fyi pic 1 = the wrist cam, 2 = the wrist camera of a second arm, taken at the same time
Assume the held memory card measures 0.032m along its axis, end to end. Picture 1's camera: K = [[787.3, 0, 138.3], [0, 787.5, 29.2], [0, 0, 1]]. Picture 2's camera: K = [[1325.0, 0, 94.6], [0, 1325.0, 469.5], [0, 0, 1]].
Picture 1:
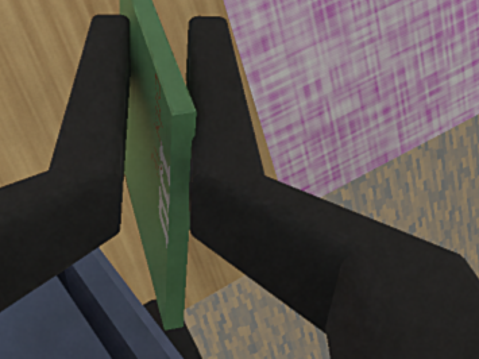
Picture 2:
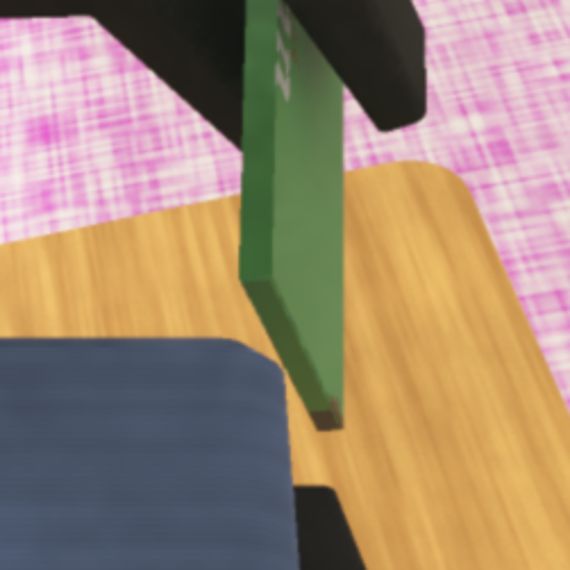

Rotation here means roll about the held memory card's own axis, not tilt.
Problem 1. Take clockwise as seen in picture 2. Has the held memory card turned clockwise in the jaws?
yes

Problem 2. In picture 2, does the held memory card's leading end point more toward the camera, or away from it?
toward

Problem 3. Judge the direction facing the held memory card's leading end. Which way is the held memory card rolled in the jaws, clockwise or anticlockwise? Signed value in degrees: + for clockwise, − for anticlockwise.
14

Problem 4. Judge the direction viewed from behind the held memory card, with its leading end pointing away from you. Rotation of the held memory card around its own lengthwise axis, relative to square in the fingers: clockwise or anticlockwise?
anticlockwise

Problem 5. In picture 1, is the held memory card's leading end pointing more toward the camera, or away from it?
away
